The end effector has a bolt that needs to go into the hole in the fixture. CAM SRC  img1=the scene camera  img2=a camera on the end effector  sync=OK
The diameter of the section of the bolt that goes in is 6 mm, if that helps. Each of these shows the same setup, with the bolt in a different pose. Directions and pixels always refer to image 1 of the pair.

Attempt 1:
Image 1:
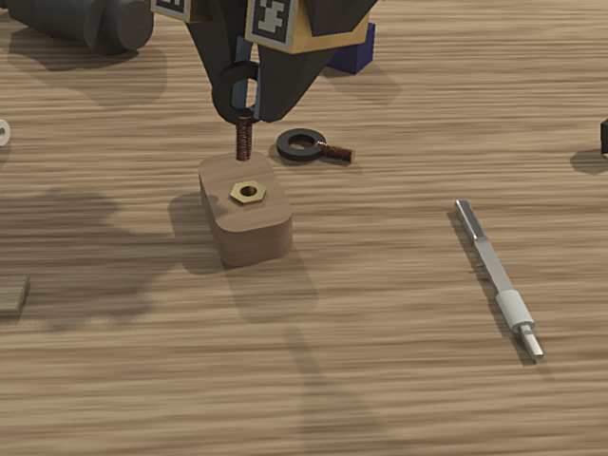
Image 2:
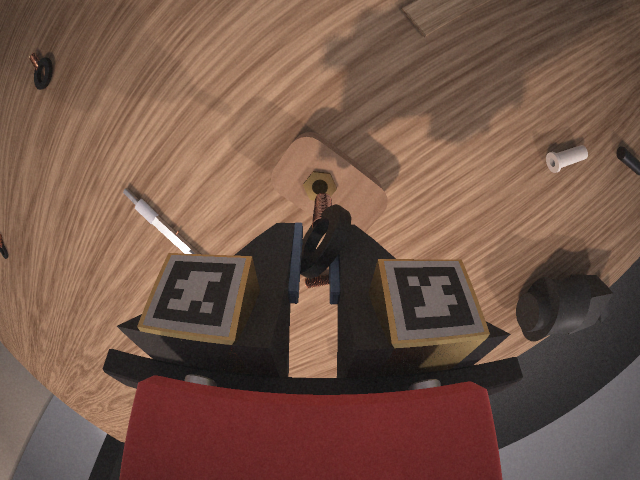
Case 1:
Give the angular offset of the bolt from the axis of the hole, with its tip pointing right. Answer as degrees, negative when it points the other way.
-4
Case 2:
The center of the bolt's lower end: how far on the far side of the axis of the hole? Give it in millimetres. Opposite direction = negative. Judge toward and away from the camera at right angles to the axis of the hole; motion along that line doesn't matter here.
+1.3
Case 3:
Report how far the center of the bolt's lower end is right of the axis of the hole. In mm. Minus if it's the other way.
-1.2
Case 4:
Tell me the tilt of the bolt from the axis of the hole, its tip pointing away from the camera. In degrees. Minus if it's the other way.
-5

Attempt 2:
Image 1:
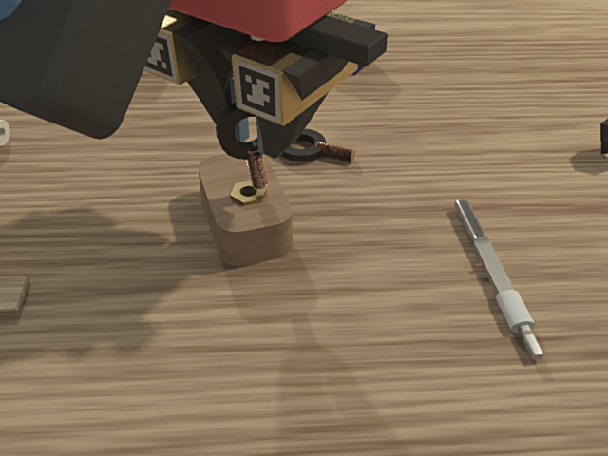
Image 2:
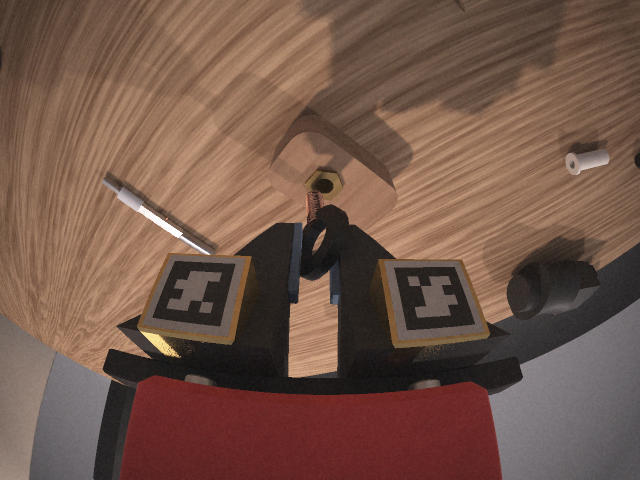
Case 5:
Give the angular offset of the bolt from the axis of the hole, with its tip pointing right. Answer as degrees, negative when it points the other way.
+7
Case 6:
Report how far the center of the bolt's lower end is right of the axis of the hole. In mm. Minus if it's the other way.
+4.3
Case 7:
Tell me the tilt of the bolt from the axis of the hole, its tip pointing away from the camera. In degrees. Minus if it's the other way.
+3

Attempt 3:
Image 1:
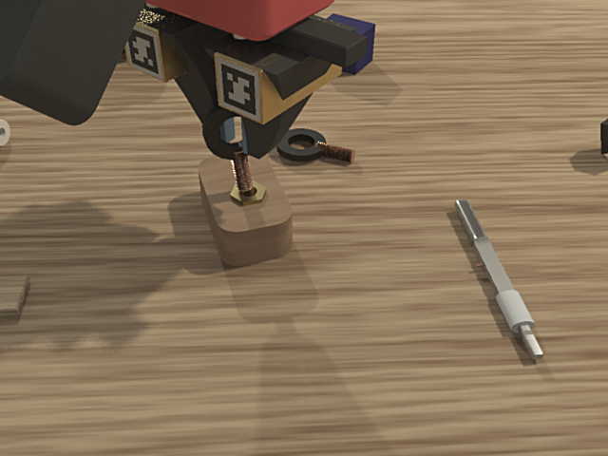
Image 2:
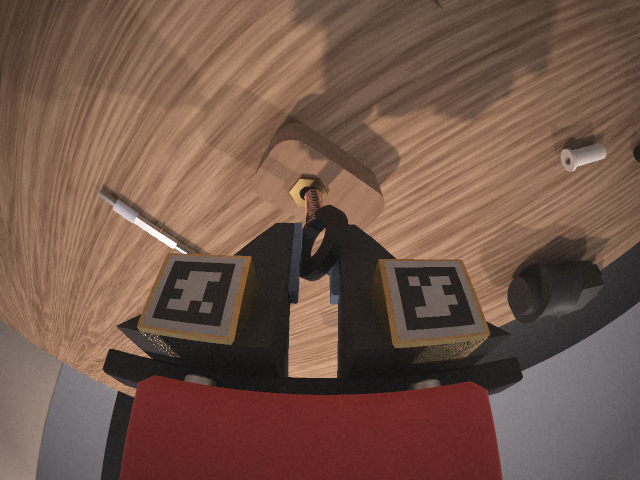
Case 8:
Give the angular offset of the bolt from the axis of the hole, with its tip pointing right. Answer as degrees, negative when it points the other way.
+5
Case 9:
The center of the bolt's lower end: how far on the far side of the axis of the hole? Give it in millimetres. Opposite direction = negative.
+1.1
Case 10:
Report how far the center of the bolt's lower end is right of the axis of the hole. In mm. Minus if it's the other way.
-1.2
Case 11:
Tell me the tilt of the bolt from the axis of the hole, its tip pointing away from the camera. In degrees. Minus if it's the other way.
-1

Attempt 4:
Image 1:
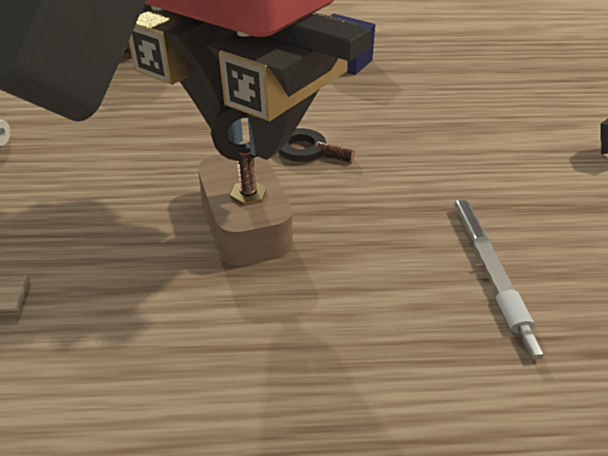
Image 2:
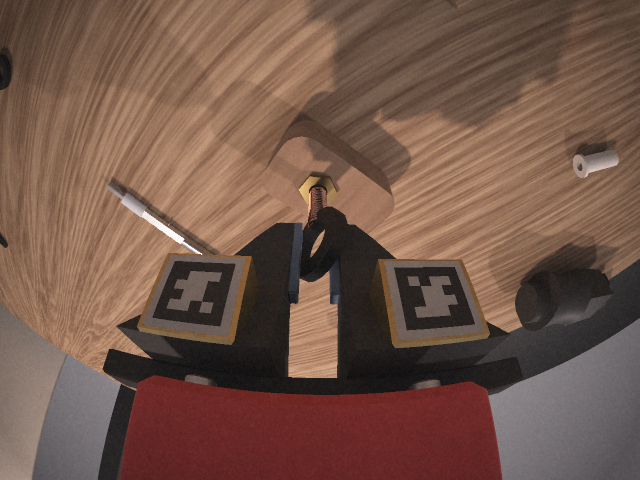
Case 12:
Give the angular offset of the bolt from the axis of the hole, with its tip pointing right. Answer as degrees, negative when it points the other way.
+2
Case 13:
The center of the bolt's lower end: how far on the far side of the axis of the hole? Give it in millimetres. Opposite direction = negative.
+0.1
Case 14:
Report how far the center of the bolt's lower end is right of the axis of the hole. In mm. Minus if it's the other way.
+0.1
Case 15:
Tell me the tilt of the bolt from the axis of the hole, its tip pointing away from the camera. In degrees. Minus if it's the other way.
-2

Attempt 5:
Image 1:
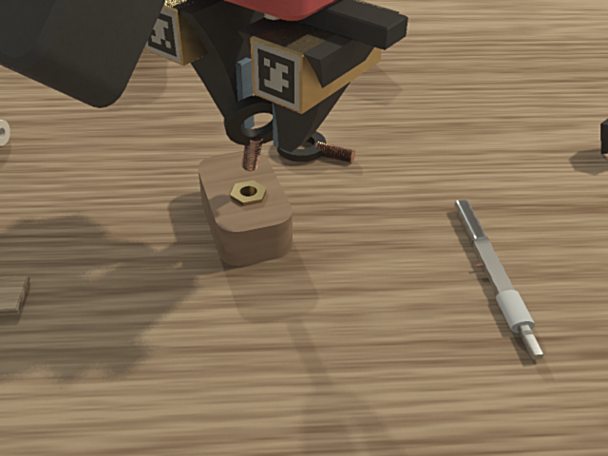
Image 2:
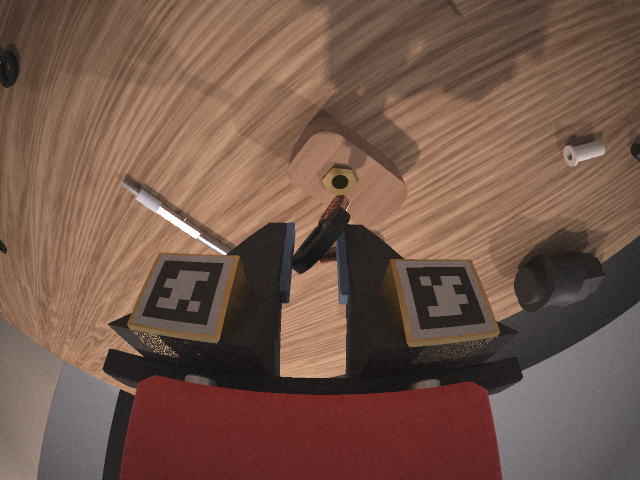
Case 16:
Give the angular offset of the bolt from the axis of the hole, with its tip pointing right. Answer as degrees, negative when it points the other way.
-8
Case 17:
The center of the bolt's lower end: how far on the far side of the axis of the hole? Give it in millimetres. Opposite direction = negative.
+0.9
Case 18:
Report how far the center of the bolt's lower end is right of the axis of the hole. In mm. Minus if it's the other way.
+0.9
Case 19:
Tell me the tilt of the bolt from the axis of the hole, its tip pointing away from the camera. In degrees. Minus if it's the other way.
+19
